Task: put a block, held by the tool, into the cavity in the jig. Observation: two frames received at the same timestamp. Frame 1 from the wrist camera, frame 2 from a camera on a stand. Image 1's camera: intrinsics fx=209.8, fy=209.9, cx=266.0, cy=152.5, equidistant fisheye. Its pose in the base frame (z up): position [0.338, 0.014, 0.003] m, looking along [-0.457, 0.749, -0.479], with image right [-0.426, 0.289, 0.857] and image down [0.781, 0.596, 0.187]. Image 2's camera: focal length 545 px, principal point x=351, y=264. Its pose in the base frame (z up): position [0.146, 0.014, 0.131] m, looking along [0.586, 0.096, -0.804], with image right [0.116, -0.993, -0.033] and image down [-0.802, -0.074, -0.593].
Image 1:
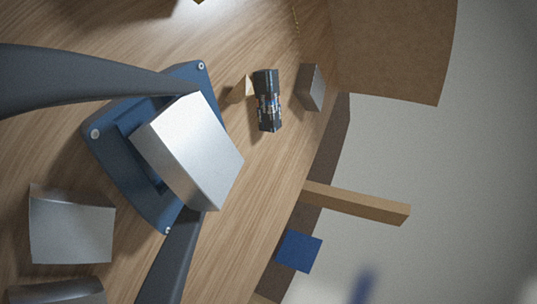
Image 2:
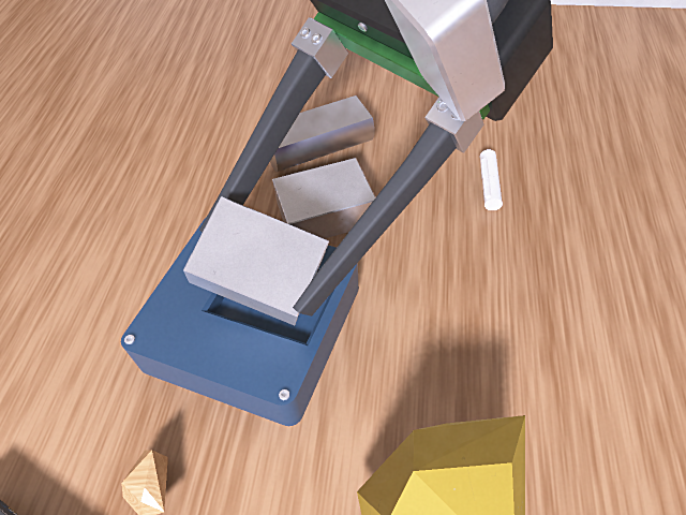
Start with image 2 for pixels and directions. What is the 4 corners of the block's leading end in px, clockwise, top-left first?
x=224, y=215, x=322, y=256, x=294, y=324, x=191, y=282

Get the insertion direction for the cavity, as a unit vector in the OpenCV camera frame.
[0.03, 0.59, 0.80]

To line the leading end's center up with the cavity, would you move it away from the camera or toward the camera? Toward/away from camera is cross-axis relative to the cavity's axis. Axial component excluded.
Toward

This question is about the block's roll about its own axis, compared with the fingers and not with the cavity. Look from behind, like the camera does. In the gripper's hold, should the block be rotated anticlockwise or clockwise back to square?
It should be rotated clockwise by 22 degrees.

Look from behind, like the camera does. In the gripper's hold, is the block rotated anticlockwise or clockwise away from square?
It's rotated anticlockwise by 22 degrees.

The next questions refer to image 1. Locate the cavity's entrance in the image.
x=162, y=141

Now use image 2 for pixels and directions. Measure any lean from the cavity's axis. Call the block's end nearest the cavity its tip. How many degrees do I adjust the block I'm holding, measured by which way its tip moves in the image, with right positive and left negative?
4°

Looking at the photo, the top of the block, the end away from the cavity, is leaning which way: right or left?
right

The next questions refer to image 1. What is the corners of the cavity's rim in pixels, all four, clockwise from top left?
x=116, y=121, x=169, y=86, x=198, y=155, x=161, y=193

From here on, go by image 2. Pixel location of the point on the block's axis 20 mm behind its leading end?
x=258, y=257

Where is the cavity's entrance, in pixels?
x=272, y=293

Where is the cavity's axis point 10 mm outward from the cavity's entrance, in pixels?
x=269, y=282

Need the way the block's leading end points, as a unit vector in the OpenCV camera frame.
[-0.16, 0.29, 0.95]

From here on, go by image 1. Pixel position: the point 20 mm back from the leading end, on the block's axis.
x=201, y=147

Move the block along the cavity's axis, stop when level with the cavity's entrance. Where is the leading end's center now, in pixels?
x=164, y=149

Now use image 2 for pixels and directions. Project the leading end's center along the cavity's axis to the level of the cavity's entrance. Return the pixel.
x=264, y=287

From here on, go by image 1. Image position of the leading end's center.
x=179, y=154

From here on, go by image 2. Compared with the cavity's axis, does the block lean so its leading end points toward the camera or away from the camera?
Away

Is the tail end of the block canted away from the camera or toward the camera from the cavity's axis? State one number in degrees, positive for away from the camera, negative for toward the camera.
-22

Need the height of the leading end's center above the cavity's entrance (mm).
17.5 mm

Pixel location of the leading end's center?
x=258, y=268

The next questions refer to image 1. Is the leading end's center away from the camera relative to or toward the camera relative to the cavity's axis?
Away

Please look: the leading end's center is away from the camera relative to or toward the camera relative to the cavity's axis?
Away
